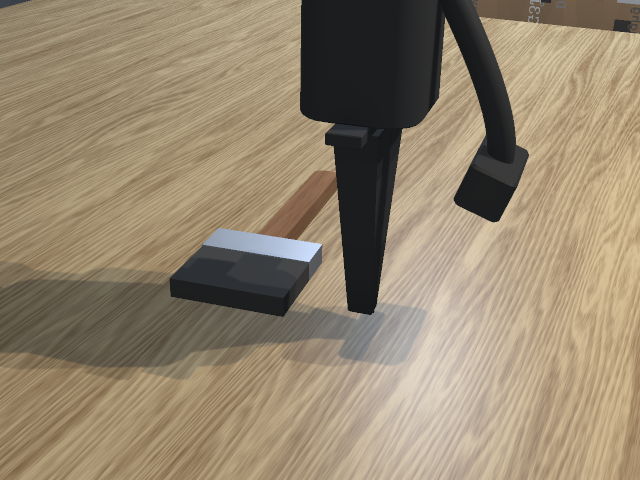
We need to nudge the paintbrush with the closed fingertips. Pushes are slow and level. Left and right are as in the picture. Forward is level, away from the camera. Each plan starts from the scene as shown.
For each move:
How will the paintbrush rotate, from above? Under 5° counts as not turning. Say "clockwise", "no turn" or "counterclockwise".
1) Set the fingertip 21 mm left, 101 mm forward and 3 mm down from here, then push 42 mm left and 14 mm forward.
counterclockwise
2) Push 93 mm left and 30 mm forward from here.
clockwise
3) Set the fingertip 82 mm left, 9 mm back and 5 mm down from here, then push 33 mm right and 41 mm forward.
counterclockwise
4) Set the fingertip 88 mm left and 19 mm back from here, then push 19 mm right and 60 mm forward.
no turn
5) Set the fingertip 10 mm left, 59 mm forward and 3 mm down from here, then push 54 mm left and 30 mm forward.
no turn
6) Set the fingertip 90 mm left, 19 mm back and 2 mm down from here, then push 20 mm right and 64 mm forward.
no turn
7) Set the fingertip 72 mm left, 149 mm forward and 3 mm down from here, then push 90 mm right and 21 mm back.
clockwise
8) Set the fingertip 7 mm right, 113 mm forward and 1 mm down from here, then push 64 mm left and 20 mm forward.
counterclockwise
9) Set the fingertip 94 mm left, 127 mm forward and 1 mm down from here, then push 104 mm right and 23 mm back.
clockwise
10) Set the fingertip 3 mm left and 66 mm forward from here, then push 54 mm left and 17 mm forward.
no turn
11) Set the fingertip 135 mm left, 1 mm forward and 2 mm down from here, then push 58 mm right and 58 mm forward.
no turn
